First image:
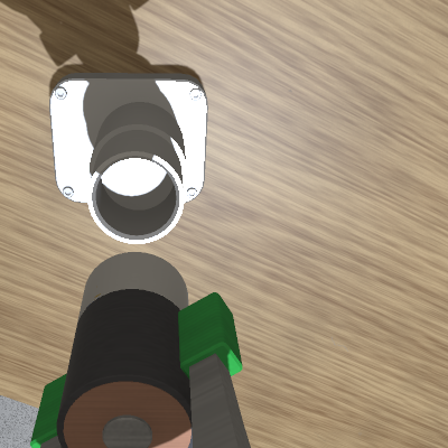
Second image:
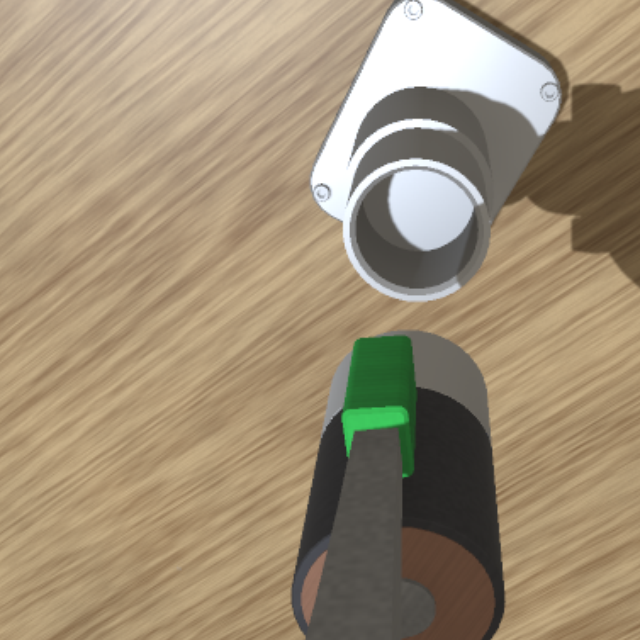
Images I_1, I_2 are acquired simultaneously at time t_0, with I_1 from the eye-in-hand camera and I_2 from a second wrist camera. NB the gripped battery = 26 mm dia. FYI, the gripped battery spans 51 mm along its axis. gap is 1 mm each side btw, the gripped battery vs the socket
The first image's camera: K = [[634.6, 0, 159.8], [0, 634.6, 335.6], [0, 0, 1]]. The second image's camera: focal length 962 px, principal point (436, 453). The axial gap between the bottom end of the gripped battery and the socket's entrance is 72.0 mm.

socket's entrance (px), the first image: (135, 199)
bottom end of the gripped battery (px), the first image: (136, 298)
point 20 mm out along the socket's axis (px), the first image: (133, 222)
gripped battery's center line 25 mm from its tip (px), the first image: (132, 355)
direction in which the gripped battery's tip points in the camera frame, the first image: [0.00, -0.54, 0.84]
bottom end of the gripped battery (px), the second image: (408, 400)
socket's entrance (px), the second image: (416, 233)
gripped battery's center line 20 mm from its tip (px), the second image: (405, 467)
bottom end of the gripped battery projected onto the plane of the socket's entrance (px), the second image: (416, 244)
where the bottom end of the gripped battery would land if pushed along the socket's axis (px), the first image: (142, 195)
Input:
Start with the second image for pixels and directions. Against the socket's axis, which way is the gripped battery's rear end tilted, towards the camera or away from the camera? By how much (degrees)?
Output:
0 deg
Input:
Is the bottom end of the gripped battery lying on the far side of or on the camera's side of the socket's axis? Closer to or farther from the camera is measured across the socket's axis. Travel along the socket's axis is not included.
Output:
far side
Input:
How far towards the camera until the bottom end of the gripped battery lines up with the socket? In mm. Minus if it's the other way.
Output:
2.7
